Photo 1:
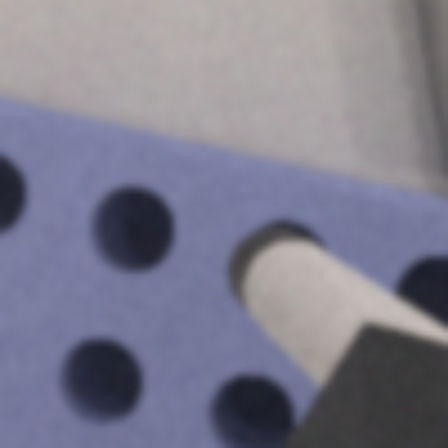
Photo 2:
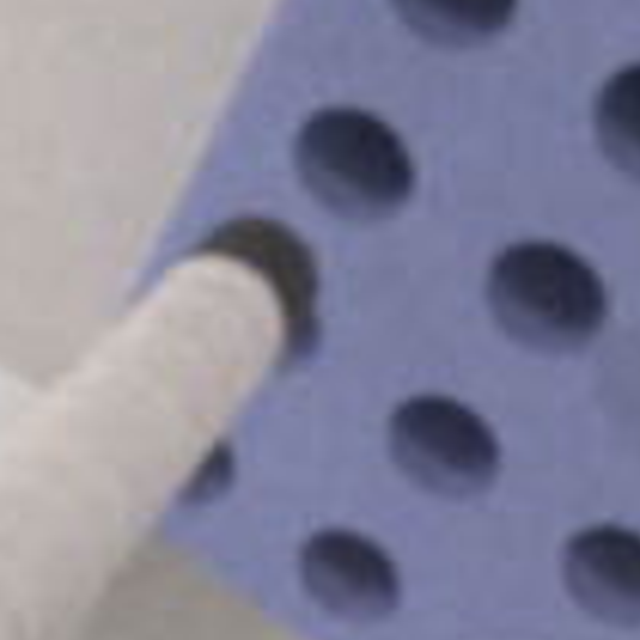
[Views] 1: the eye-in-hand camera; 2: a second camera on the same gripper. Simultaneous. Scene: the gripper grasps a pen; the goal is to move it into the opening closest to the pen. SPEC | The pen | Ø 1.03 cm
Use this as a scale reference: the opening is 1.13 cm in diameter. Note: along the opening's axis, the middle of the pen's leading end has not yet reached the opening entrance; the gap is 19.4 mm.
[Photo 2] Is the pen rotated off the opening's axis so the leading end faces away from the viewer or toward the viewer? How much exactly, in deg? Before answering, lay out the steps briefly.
If it were straight, the pen would be seen about 39° from end-on
It's seen about 22° from end-on
Its back end leans 39 - 22 = 17° toward the viewer, so its leading end points away from the viewer
=> 17° away
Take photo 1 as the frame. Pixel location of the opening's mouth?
(284, 264)
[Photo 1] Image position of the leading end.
(270, 270)
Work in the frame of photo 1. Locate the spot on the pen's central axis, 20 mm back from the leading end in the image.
(306, 300)
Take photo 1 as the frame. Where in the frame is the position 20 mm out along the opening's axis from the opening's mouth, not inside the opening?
(269, 273)
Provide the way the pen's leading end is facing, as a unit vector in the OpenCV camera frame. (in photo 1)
[-0.33, -0.03, 0.94]
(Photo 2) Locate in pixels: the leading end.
(259, 274)
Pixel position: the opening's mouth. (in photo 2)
(353, 165)
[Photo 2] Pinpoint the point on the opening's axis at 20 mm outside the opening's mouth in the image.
(258, 280)
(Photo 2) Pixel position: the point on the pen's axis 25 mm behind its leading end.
(166, 382)
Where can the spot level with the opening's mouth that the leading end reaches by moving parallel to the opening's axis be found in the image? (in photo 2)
(350, 164)
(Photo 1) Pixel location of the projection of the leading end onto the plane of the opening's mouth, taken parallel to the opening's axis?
(284, 262)
